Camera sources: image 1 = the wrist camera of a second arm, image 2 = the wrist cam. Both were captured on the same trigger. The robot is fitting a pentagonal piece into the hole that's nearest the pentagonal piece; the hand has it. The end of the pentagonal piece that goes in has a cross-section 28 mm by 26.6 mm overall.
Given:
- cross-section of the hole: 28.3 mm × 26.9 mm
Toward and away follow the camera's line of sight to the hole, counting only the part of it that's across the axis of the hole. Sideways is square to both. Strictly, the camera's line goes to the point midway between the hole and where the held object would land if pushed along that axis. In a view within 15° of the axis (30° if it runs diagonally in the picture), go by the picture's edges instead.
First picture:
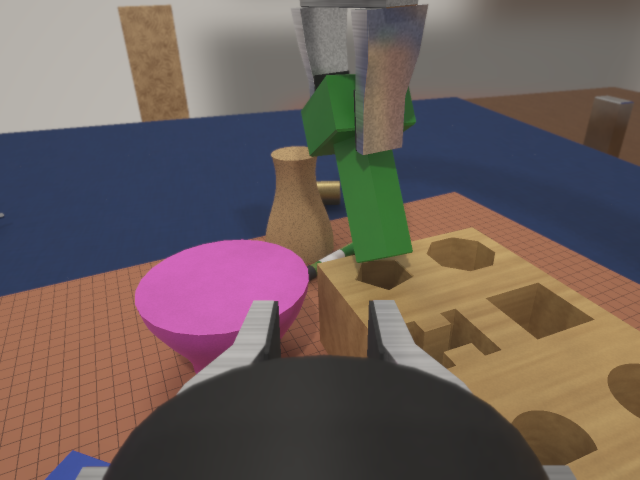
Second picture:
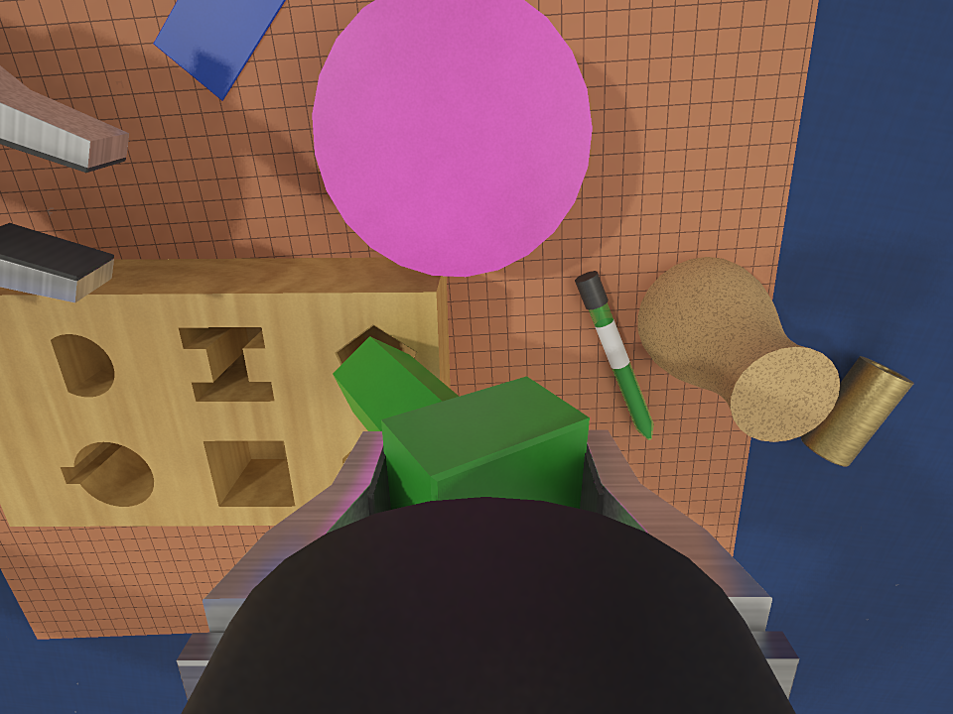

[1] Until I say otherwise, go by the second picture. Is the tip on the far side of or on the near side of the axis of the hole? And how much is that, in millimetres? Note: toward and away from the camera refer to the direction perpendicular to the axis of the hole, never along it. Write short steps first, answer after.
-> The second picture: tip at (372, 374), hole at (377, 364)
The first picture: tip at (383, 258), hole at (382, 272)
Let g be the gap along the axis, d the offset away from the second picture's camera, and s the offset to the right in the second picture
s ≈ 0.0 mm
In the second picture it looks 3.9 mm out along the axis: 0.44 g + 0.9 d = 3.9
In the first picture it looks 7.3 mm out along the axis: 0.85 g + 0.04 d + 0.53 s = 7.3
Solving: g = 8.6 mm, d = 0.1 mm
=> Far side, 0.1 mm
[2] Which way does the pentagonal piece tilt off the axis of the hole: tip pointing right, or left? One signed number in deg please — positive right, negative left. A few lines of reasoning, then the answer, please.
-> Tip at (372, 374)
50 mm back along its center line: (441, 445)
If it were straight, that would be at (338, 455)
The difference has a component of 92.0 px right
At about 3.7 px/mm, that's 92.0 / 3.7 = 24.9 mm
Its rear end leans asin(24.9 / 50) = 30° that way, so its tip points left
=> -30
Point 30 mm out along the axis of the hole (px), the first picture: (385, 219)
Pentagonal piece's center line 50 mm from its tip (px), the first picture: (363, 160)
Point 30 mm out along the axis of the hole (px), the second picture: (360, 404)
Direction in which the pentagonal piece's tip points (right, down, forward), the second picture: [-0.53, -0.37, 0.77]
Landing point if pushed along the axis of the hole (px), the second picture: (377, 364)
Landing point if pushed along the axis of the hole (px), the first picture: (383, 272)
